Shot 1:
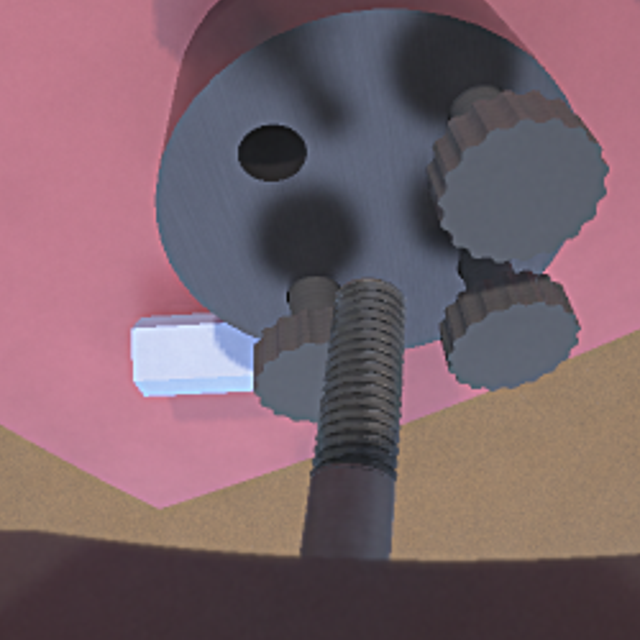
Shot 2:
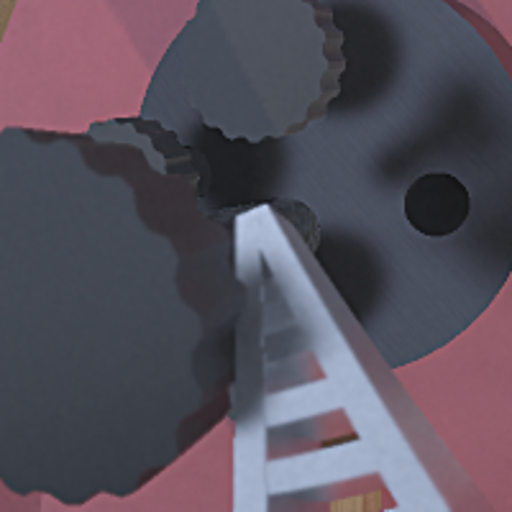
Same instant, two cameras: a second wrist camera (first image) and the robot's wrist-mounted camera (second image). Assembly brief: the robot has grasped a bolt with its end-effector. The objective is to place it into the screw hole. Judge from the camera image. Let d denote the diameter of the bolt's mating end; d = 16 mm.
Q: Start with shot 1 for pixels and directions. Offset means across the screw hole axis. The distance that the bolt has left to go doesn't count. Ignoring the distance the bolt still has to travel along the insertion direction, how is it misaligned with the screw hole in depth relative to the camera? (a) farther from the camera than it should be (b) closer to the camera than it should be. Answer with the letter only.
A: a
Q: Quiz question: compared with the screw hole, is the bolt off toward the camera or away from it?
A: Away from it
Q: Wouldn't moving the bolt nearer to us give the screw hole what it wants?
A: Yes
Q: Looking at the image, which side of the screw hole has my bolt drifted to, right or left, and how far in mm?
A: Right, 17.9 mm
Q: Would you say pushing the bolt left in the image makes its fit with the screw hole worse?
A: No
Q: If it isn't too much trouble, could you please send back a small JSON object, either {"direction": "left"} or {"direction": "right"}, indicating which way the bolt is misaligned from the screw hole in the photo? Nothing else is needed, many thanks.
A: {"direction": "right"}
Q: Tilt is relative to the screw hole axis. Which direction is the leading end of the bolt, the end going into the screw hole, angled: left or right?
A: right
